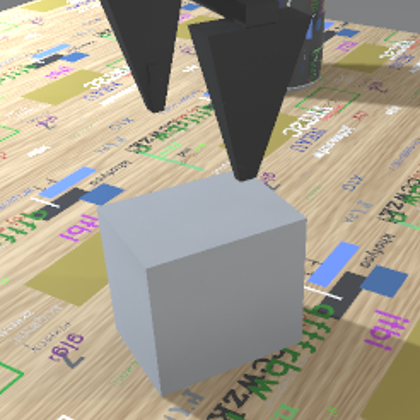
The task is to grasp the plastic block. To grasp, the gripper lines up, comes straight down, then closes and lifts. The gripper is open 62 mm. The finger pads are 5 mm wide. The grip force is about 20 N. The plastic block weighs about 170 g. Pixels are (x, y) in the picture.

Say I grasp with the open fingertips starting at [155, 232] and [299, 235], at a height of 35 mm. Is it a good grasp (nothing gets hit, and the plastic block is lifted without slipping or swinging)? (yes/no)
no
